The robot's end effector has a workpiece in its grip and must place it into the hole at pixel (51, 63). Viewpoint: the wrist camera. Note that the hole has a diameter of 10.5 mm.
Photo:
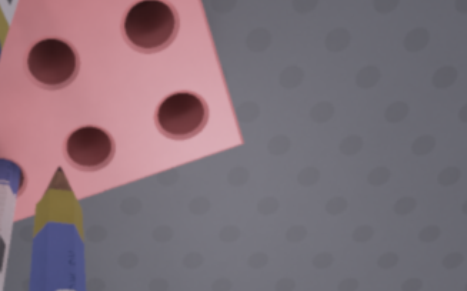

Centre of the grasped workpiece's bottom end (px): [59, 168]
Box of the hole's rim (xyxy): [27, 39, 75, 86]
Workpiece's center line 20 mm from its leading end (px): [58, 226]
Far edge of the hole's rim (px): [50, 86]
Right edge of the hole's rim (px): [75, 65]
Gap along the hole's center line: 1.87 cm
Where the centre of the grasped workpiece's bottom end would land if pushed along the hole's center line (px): [61, 127]
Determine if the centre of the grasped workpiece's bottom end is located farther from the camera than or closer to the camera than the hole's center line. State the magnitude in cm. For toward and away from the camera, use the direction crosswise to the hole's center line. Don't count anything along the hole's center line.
1.51 cm farther
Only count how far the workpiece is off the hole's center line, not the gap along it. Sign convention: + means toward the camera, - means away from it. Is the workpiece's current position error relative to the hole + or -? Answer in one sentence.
The error is -.
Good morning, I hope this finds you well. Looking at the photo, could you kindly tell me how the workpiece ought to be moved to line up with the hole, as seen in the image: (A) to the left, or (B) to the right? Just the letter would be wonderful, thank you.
A
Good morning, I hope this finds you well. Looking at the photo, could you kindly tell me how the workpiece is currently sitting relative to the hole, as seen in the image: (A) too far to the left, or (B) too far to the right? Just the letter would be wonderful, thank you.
B
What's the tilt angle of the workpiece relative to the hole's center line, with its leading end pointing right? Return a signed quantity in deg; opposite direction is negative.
-1
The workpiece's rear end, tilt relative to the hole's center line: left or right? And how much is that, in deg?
1° right
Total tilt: 1°
